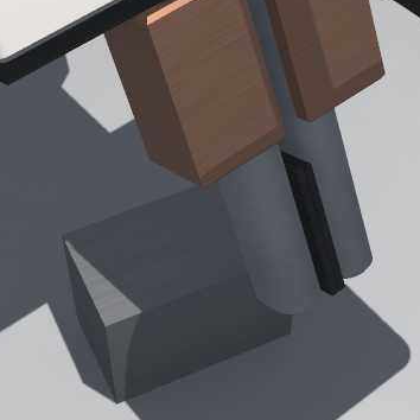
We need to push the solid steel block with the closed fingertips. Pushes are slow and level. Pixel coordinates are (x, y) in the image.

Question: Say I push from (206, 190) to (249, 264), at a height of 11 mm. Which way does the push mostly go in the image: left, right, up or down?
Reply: down

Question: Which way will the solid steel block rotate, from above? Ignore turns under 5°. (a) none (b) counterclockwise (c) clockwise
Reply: c
